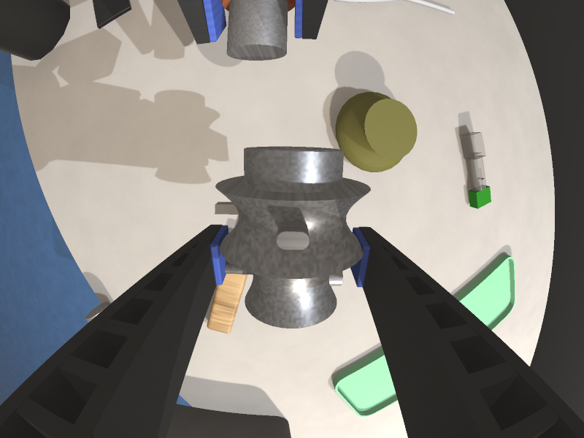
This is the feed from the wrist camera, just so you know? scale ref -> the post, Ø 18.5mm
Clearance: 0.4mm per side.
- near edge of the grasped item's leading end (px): (298, 150)
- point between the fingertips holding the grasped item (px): (290, 244)
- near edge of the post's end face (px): (254, 44)
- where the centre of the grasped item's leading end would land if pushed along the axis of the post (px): (295, 48)
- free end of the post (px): (256, 53)
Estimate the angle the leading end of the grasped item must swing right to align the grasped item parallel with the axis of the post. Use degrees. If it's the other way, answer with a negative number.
0
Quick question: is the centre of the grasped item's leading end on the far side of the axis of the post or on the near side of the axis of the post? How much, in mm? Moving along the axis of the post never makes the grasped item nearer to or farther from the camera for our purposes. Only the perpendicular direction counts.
near side, 6.1 mm
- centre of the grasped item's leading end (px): (293, 147)
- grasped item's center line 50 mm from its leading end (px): (290, 296)
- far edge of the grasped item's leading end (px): (290, 146)
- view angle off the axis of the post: 74 deg
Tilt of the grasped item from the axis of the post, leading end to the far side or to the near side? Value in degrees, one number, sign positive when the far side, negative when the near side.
+2
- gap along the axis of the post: 30.0 mm
